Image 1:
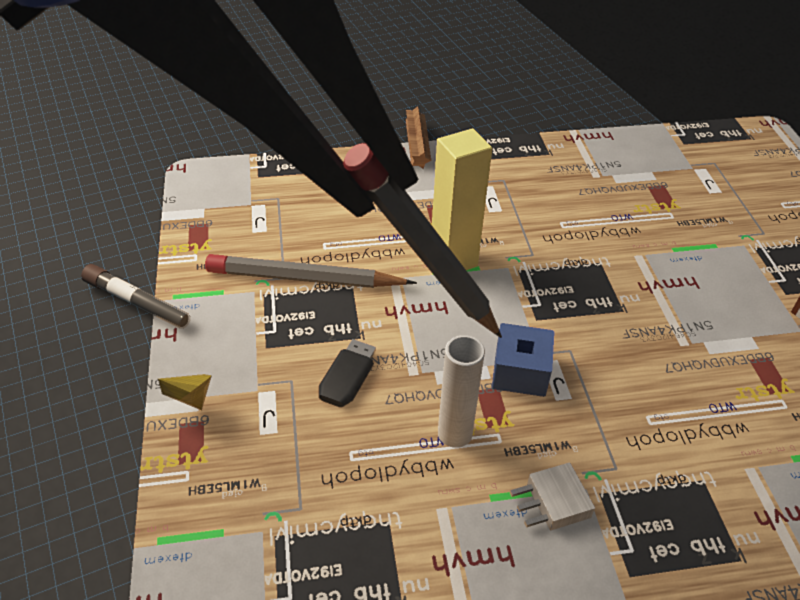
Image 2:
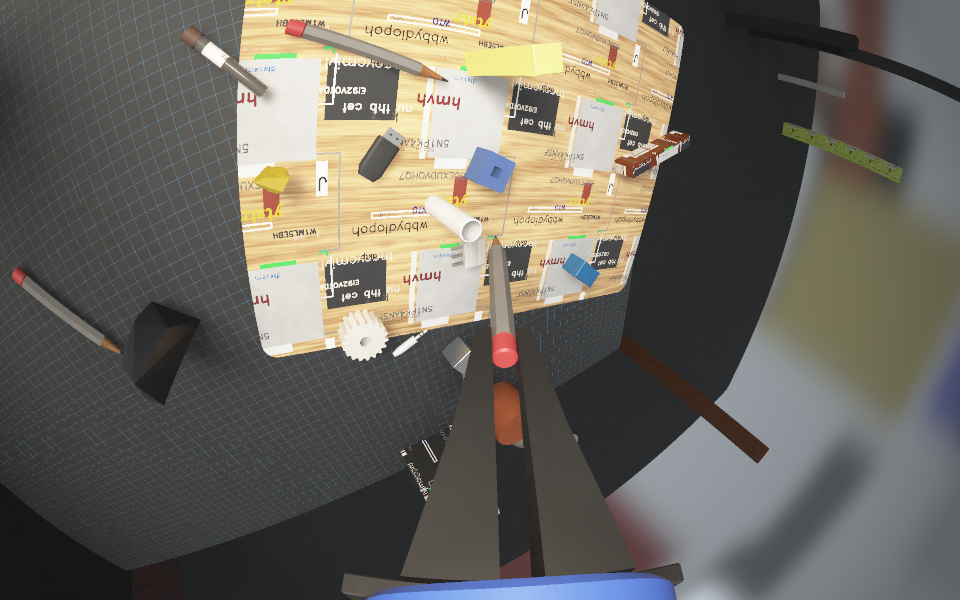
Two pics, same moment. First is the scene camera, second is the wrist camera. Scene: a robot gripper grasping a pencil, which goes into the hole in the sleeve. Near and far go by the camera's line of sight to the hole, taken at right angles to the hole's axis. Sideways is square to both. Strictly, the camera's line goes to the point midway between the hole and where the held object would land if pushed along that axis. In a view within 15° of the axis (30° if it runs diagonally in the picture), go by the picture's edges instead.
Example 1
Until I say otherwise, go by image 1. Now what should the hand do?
Tilt the pencil's rear end 26.2 degrees right and 14.9 degrees farther from the camera, pivoting on its leading end. Shift the pencil 14 mm left and 3 mm closer to the camera. Then push it straight in.
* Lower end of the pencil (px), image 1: (500, 337)
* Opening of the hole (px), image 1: (465, 349)
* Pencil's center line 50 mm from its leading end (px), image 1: (453, 276)
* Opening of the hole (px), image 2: (471, 230)
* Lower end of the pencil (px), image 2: (495, 236)
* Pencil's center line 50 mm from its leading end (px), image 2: (498, 271)
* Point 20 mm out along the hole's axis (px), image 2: (486, 241)
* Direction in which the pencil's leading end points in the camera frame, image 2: [0.00, -0.55, 0.84]
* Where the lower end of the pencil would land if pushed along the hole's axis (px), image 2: (489, 232)
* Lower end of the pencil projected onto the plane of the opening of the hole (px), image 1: (498, 349)
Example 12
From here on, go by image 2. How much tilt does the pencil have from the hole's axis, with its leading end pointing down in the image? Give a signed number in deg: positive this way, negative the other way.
-18.8
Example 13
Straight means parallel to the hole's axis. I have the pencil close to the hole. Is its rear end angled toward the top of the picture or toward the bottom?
Bottom
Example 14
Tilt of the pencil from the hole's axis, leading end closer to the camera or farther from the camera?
Farther
